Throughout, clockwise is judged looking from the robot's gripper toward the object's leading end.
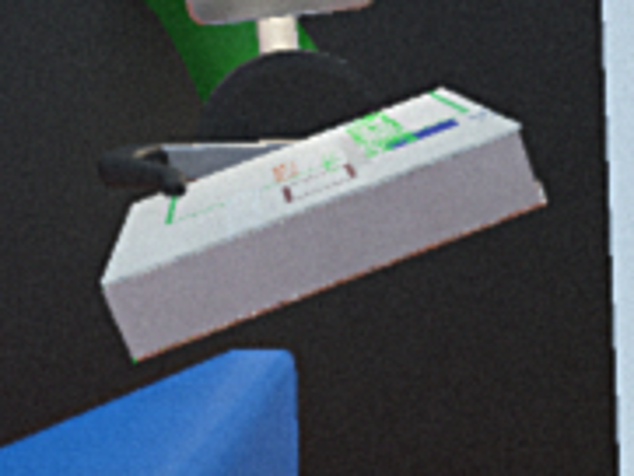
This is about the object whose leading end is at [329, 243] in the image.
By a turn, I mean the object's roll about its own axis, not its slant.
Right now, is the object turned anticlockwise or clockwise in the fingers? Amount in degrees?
19° clockwise
